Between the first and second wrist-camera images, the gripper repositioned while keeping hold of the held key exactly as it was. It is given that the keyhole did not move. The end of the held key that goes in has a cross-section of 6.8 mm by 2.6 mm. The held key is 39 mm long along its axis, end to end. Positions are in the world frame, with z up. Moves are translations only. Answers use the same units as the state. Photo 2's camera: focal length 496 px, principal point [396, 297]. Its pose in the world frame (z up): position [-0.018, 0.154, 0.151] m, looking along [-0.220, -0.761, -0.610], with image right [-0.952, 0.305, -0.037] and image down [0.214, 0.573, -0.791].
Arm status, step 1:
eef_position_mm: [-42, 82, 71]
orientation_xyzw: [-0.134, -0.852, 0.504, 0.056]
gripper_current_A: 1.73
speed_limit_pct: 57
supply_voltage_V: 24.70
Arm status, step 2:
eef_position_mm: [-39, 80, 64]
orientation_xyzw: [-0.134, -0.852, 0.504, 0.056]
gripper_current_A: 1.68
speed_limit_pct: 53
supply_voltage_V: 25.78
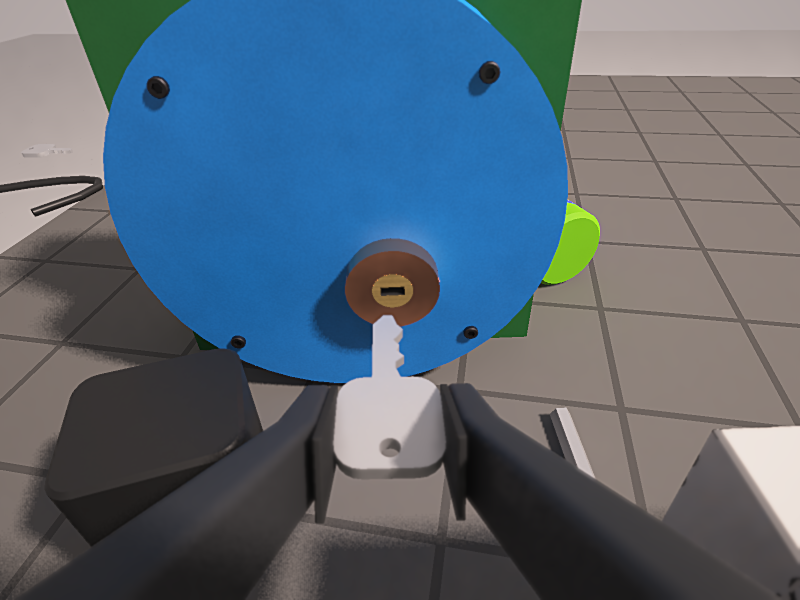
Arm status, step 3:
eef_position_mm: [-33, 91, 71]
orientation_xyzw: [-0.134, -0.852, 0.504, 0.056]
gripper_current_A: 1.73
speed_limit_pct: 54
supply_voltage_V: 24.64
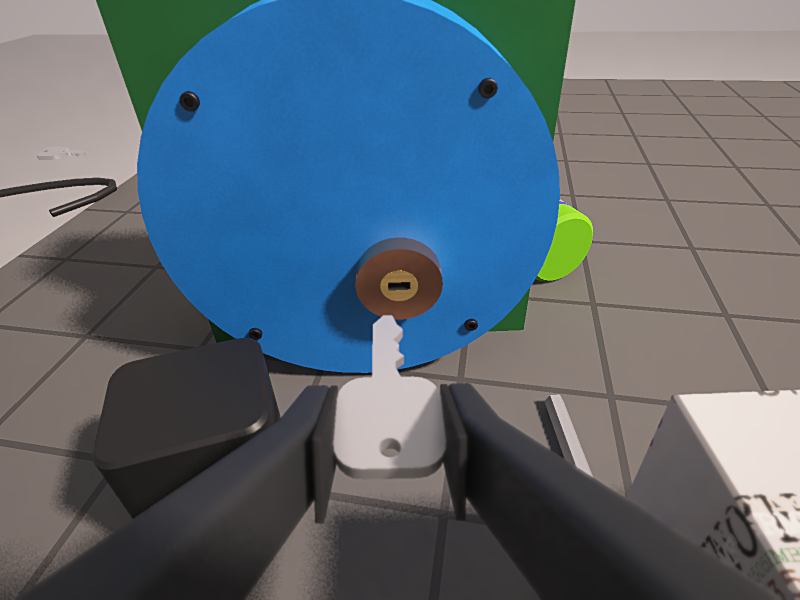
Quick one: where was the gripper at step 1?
[-42, 82, 71]
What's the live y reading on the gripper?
91 mm
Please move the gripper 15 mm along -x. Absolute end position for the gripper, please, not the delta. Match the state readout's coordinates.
[-48, 91, 71]
